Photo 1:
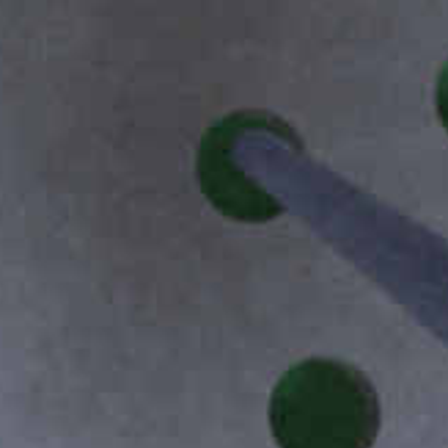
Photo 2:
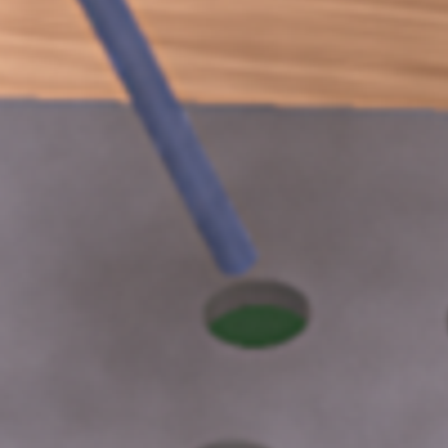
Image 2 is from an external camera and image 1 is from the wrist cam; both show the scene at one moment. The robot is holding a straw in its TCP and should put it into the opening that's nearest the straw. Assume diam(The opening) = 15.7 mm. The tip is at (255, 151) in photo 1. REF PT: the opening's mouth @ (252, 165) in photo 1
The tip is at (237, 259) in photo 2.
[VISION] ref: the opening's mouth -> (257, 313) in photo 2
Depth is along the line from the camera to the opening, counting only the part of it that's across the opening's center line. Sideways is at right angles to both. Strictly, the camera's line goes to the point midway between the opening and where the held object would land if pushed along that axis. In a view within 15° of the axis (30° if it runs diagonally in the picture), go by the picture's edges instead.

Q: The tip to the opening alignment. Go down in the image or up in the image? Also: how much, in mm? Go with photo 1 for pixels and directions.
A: Down, 1.4 mm

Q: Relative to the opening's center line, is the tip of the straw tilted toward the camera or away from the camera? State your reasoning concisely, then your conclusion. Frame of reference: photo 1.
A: Tip at (255, 151)
50 mm back along its center line: (321, 199)
If it were straight, that would be at (433, 54)
The difference has a component of 151.4 px toward the camera
At about 9.71 px/mm, that's 151.4 / 9.71 = 15.6 mm
Its rear end leans asin(15.6 / 50) = 18° that way, so its tip points away from the camera
Answer: Away

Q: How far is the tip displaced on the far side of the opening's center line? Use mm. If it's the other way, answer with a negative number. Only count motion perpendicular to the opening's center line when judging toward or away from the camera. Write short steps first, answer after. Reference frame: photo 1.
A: Photo 1: tip at (255, 151), opening at (252, 165)
Photo 2: tip at (237, 259), opening at (257, 313)
Let g be the gap along the axis, d the offset away from photo 1's camera, and s the offset downward in photo 1
s ≈ -1.4 mm
In photo 1 it looks 1.1 mm out along the axis: 0.38 g + 0.93 d + 0.01 s = 1.1
In photo 2 it looks 7.7 mm out along the axis: 0.78 g + 0.05 d - 0.62 s = 7.7
Solving: g = 8.9 mm, d = -2.4 mm
Answer: -2.4

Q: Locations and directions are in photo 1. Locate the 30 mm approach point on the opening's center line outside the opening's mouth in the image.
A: (341, 118)

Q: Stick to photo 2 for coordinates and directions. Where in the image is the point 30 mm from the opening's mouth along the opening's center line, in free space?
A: (249, 142)

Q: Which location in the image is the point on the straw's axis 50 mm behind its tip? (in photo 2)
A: (114, 24)

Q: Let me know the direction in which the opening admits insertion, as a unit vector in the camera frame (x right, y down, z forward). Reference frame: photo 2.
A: [0.03, 0.89, 0.45]

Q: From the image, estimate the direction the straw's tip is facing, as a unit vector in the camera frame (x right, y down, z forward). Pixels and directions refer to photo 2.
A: [0.32, 0.75, 0.58]

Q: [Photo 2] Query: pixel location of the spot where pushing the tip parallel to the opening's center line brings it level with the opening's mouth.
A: (239, 309)

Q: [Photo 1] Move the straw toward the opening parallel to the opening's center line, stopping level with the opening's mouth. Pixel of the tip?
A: (232, 164)

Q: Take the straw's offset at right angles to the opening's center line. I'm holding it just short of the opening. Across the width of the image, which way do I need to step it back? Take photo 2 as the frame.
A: To the right.

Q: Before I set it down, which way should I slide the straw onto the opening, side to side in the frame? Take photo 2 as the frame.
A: Right
